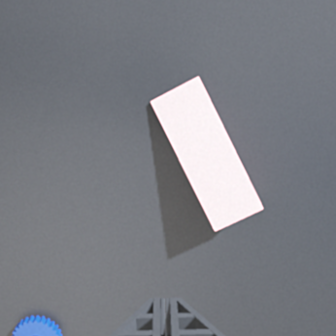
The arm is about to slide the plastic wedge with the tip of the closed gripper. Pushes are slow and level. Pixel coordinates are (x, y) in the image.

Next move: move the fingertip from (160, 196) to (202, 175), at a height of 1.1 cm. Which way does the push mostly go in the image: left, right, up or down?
right

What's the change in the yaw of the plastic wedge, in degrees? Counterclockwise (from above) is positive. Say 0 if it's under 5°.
0
